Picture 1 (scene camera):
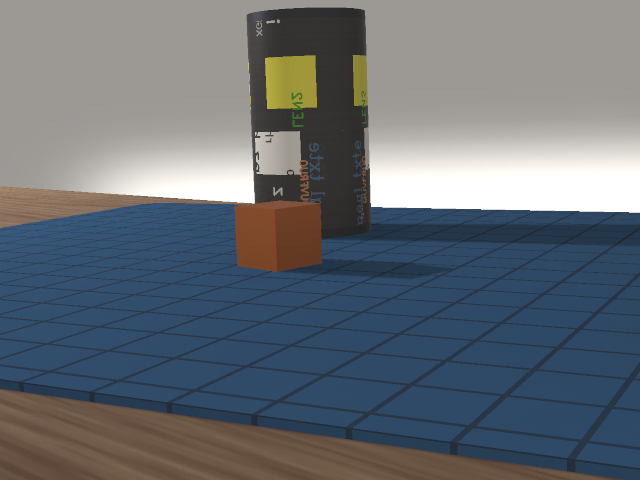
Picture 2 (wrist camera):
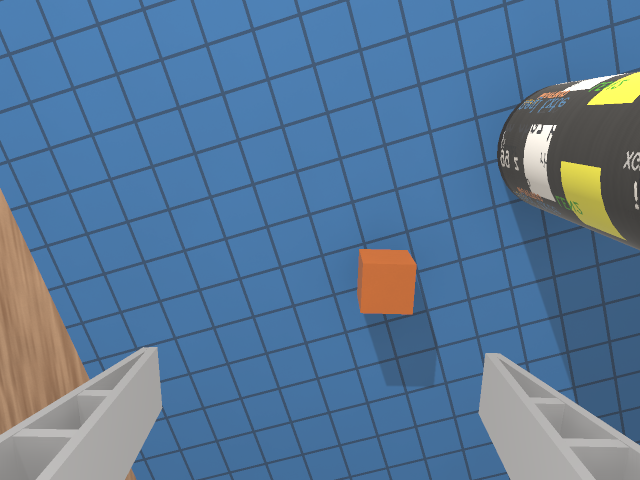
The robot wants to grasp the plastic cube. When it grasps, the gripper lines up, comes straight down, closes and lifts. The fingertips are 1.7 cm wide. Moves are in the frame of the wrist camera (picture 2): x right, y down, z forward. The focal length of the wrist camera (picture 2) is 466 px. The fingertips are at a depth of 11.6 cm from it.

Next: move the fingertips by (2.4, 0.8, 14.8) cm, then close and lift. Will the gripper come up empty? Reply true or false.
true
